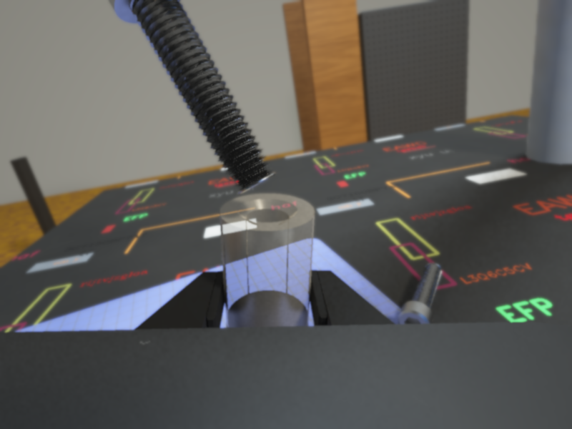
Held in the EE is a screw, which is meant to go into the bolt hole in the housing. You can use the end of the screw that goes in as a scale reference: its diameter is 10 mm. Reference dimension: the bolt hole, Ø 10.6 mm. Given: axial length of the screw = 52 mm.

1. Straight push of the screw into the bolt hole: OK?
Not yet. Swing the screw's back end 29° right and 18° closer to the camera, pivoting on its tip. Shift the screw 2.3 mm right and 4.8 mm farther from the camera. Then slide it straight in.
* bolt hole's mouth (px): [267, 209]
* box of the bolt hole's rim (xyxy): [245, 201, 289, 218]
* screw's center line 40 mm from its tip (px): [161, 15]
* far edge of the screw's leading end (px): [260, 182]
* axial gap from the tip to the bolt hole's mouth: 8.0 mm
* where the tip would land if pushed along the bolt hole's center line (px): [257, 217]
